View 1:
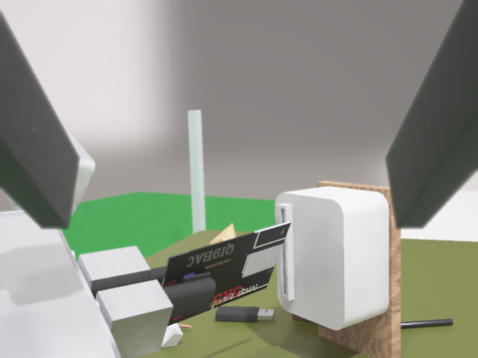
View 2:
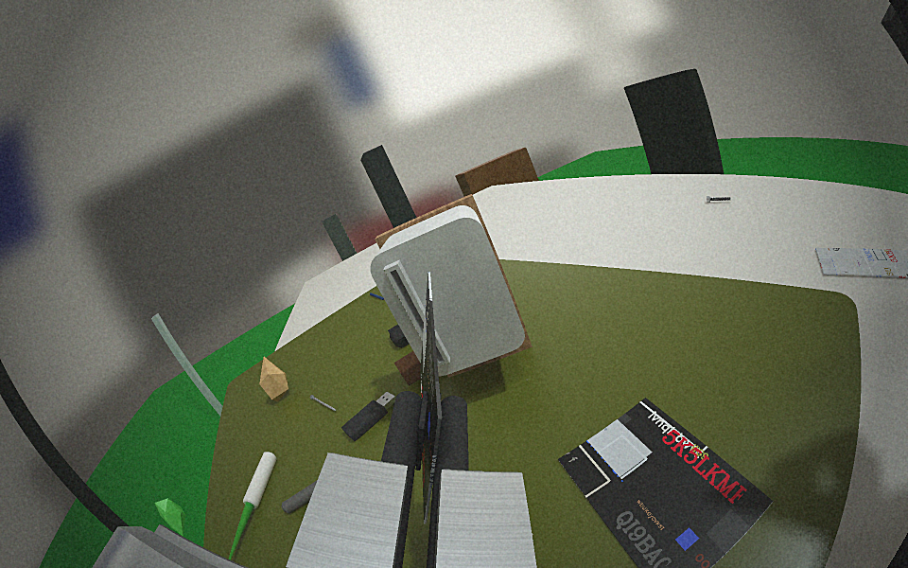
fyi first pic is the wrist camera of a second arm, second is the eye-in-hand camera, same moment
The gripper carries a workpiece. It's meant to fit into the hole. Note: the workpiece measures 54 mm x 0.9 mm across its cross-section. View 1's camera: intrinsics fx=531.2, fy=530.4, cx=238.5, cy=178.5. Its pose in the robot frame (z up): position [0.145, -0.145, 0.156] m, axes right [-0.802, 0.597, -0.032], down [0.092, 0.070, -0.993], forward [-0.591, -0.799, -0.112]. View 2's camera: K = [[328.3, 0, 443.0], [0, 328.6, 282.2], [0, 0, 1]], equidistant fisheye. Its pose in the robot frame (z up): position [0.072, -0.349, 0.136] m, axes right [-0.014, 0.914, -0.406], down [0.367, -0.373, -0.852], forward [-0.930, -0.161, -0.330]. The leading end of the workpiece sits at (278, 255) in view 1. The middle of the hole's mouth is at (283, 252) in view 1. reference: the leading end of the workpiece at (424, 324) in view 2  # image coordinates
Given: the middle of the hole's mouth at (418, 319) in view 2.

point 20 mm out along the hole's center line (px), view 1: (258, 258)
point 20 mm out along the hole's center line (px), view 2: (414, 340)
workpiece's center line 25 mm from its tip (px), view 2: (425, 355)
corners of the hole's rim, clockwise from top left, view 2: (389, 272), (395, 269), (444, 361), (438, 362)
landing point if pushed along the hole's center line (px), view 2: (425, 316)
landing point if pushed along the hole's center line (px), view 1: (287, 253)
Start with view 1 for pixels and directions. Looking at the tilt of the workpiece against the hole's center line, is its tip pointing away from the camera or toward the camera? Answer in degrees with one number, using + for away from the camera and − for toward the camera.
2.2
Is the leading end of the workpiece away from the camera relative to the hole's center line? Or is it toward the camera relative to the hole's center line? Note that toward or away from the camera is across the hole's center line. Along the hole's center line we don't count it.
toward
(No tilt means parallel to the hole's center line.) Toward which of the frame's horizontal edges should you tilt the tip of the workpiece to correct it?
Toward the bottom edge
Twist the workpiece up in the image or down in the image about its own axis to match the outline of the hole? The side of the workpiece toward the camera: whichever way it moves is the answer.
up
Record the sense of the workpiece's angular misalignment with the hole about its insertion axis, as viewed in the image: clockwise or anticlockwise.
clockwise
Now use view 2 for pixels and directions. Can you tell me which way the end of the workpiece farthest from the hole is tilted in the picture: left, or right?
Right
